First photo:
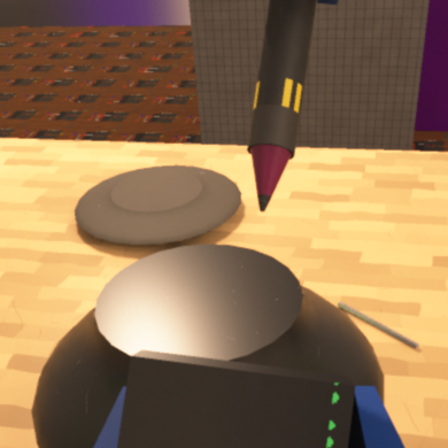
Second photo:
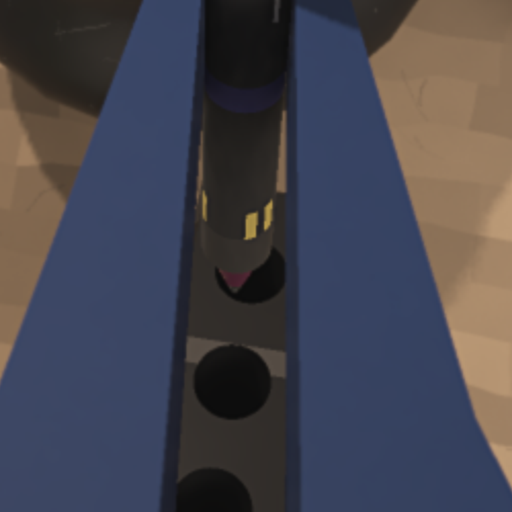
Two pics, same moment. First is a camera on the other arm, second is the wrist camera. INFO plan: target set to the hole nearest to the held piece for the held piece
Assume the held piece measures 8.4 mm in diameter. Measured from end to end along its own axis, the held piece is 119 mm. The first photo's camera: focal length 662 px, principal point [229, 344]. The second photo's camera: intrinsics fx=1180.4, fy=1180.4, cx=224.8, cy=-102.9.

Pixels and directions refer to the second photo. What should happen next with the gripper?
Shift the held piece 2.4 mm away from the viewer. Then slide it straight in.

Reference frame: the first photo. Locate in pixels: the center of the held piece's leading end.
[262, 211]

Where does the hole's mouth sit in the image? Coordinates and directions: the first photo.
[241, 370]

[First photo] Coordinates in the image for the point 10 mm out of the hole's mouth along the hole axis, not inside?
[249, 313]

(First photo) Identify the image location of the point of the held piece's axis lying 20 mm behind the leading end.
[278, 100]

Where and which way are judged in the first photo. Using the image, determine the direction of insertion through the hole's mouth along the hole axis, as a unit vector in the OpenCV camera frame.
[-0.14, 0.99, -0.07]

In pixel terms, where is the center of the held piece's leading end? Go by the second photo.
[234, 289]

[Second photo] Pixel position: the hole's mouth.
[232, 381]

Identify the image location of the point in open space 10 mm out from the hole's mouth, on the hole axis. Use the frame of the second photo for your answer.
[233, 344]

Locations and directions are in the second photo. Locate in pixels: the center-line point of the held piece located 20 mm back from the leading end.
[239, 194]

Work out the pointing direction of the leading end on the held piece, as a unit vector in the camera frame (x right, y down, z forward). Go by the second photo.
[-0.02, 0.76, 0.65]

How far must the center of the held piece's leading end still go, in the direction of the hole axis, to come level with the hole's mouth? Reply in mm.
27.7 mm

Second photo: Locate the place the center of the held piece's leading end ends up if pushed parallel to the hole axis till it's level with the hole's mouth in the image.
[230, 397]

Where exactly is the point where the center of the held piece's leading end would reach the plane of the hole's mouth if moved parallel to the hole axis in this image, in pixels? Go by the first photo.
[240, 369]
